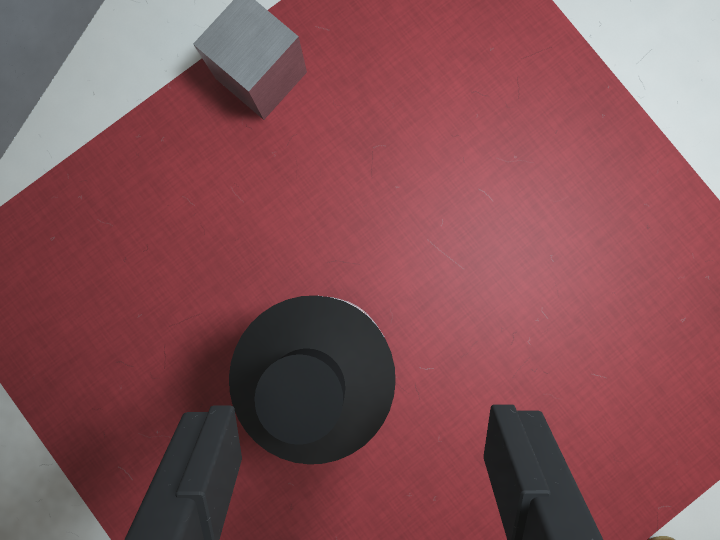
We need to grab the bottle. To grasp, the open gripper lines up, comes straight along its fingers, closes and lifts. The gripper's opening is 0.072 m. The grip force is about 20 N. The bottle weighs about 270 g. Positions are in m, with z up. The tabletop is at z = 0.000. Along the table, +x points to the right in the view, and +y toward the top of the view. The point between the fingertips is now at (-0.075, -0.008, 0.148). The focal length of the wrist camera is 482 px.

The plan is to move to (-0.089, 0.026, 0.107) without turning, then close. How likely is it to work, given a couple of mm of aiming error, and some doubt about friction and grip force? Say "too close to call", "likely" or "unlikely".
too close to call

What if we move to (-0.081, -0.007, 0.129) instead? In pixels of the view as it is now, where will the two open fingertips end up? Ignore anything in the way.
(236, 416) and (454, 415)

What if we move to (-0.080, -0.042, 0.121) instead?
(244, 514) and (454, 514)

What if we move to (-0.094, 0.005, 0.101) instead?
(221, 367) and (405, 366)

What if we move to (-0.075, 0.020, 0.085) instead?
(277, 327) and (447, 326)

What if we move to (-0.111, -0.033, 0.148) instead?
(114, 522) and (364, 521)

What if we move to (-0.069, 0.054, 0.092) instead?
(291, 246) and (464, 245)

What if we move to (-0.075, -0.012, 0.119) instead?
(259, 423) and (465, 422)

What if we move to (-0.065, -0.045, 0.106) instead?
(291, 504) and (485, 503)
